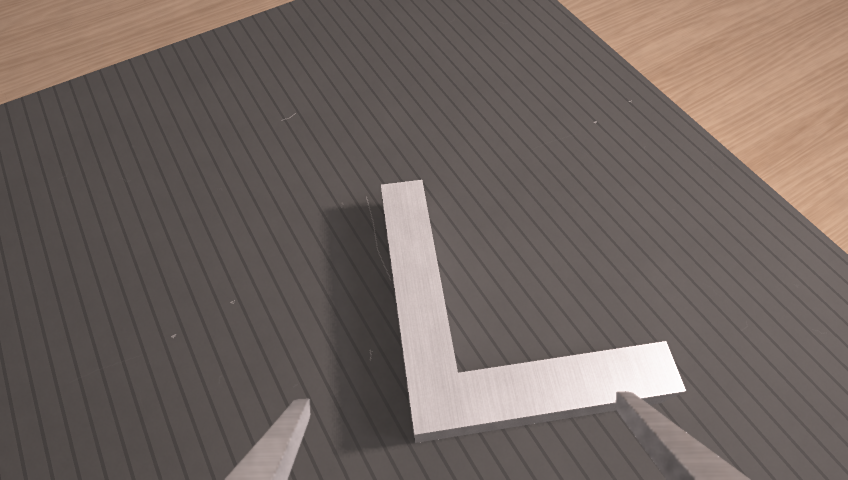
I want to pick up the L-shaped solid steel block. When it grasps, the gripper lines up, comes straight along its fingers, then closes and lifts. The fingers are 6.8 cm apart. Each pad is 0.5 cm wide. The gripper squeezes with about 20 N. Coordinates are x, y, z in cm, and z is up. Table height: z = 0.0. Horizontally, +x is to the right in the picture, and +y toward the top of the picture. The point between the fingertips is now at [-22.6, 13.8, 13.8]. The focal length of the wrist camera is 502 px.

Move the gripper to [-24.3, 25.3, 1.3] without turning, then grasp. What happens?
It swings in the fingers, since they grip too far from its center of mass.

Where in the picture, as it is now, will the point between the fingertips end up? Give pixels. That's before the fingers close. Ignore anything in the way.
[408, 233]

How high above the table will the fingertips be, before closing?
1.3 cm

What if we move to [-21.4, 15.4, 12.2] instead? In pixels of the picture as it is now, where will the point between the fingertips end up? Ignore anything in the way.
[502, 353]

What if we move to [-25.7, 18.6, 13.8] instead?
[339, 217]

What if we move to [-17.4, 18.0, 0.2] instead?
[543, 371]

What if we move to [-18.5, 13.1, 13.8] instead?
[656, 438]

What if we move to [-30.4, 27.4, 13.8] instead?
[228, 5]

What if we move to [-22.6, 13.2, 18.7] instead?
[493, 369]

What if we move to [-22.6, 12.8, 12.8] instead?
[461, 458]
